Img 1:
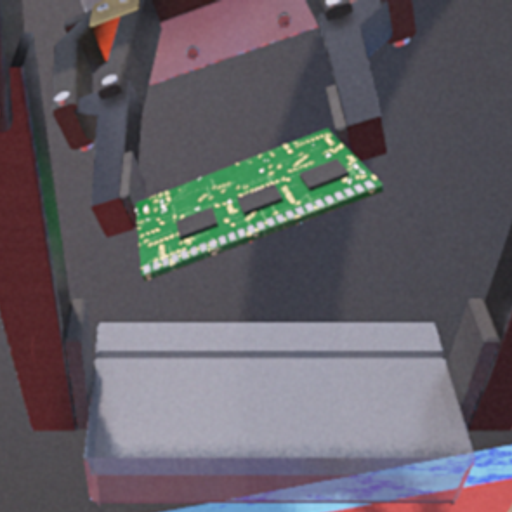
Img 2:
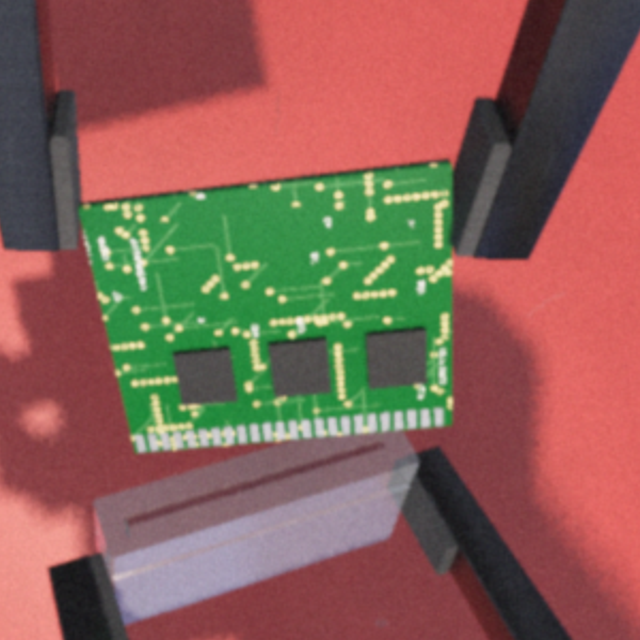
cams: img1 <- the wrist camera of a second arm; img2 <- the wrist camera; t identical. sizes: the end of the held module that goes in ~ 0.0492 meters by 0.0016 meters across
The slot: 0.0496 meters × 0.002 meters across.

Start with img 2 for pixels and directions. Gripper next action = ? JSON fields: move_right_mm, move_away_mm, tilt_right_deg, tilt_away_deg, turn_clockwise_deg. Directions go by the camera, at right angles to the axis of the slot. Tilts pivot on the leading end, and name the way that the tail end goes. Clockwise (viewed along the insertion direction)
{"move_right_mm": -3.8, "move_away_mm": 5.2, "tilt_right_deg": 13, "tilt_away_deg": -12, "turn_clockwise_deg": -19}
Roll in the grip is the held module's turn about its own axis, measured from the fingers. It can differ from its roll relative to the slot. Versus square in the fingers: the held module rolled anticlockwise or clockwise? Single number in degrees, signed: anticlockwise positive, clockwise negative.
-1.2
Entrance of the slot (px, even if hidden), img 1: (264, 345)
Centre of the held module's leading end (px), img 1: (260, 234)
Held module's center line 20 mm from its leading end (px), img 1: (246, 202)
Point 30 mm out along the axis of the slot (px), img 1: (255, 244)
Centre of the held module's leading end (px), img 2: (290, 436)
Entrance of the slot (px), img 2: (259, 480)
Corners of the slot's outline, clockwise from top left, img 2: (125, 515), (380, 438), (385, 447), (129, 526)
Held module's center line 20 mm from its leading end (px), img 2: (278, 337)
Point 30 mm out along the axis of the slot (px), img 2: (275, 384)
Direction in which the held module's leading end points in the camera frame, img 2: [0.16, 0.84, 0.51]
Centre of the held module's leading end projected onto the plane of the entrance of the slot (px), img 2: (275, 511)
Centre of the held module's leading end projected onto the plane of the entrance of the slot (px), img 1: (269, 319)
